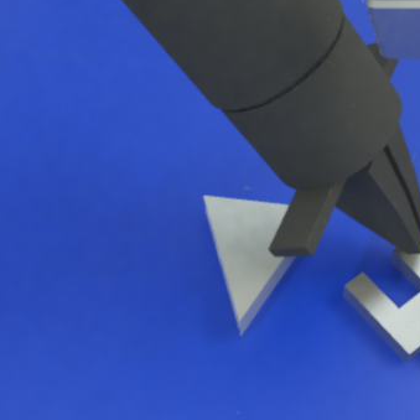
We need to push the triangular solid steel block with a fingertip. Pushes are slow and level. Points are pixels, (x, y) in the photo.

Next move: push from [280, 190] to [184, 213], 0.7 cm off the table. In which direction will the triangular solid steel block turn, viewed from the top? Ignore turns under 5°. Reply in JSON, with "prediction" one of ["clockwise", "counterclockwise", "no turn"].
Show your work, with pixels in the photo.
In the photo, it goes mostly left.
The center of mass is at [254, 247].
The push's line passes above the center of mass.
Pushing left, above the center of mass, turns it counterclockwise.
Answer: {"prediction": "counterclockwise"}
